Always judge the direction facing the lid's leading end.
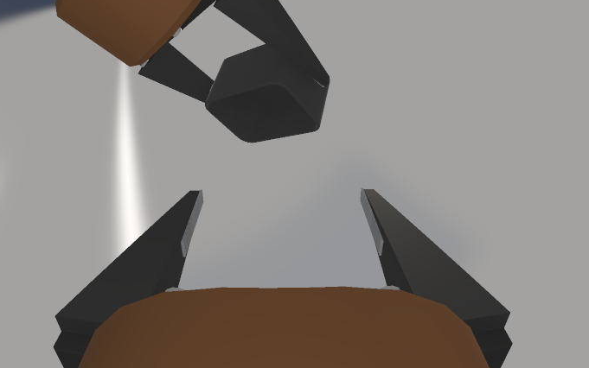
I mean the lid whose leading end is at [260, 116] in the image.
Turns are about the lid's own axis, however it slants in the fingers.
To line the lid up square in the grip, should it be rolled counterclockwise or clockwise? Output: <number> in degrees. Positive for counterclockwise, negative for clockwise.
11
